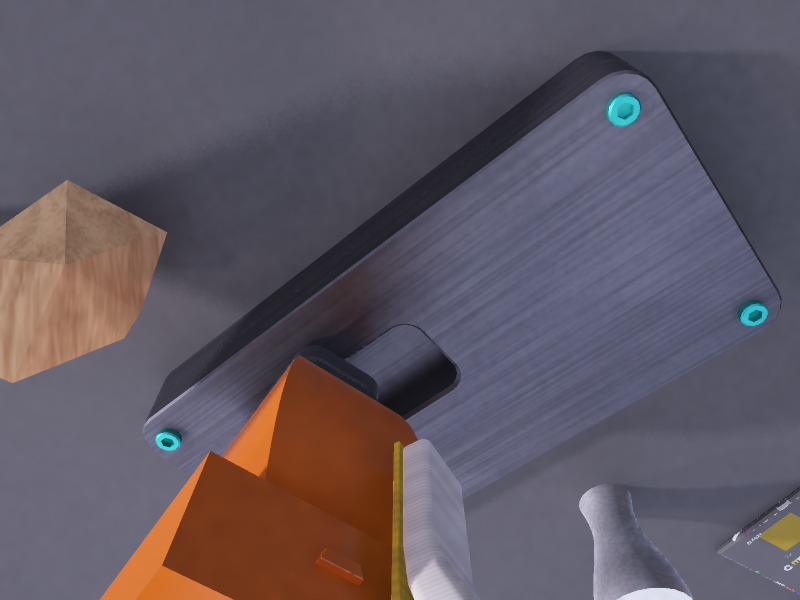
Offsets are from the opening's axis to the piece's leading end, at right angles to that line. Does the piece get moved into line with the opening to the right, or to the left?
right
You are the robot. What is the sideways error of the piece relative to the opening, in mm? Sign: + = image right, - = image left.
-13 mm
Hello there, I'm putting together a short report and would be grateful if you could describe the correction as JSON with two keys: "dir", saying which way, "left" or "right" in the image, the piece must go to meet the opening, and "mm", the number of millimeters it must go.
{"dir": "right", "mm": 13}
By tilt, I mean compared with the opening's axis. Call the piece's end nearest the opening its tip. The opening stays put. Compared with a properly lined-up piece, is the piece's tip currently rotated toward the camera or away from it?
The tip is rotated 6° away from the camera.
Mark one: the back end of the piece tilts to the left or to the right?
left
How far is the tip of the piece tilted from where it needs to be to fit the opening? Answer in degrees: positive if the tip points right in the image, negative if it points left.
+2°
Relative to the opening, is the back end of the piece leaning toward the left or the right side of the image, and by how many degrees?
Toward the left side, 2 degrees
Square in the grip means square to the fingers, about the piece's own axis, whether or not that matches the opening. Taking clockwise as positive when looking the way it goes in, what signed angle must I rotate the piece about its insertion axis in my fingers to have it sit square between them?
23°
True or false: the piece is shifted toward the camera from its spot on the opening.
False
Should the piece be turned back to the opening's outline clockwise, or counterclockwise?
clockwise
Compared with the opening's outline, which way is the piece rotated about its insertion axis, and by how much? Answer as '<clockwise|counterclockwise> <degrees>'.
counterclockwise 15
